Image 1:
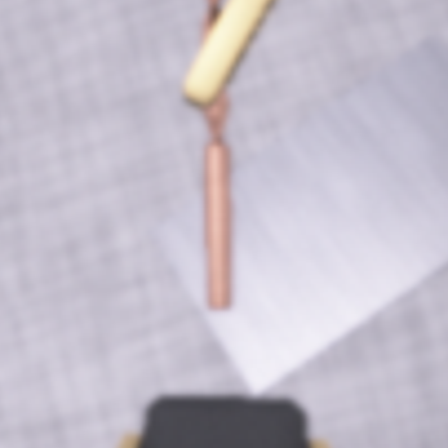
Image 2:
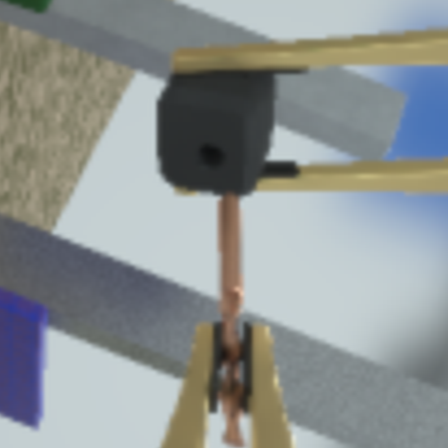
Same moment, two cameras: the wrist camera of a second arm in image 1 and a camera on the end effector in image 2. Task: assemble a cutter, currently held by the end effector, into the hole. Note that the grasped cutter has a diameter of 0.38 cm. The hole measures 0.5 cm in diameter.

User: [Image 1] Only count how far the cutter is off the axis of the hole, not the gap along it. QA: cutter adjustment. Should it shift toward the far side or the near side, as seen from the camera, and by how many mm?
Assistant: Far side, 6.6 mm
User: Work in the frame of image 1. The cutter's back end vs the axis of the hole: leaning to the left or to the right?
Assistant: left
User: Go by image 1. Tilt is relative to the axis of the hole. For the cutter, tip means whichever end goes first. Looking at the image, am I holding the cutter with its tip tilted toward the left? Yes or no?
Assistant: No
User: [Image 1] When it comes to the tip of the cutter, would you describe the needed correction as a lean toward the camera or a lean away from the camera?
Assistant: Toward
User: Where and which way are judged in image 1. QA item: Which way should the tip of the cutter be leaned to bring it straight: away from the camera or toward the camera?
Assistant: The tip should be leaned 14° toward the camera.
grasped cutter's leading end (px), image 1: [220, 309]
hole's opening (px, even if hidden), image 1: [216, 399]
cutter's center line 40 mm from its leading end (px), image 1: [214, 25]
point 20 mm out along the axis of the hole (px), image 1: [221, 263]
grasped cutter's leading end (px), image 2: [229, 200]
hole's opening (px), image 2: [209, 157]
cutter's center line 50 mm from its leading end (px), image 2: [234, 435]
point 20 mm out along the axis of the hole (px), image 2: [180, 223]
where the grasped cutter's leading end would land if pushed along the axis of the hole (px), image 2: [244, 162]
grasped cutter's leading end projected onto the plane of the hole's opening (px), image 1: [217, 395]
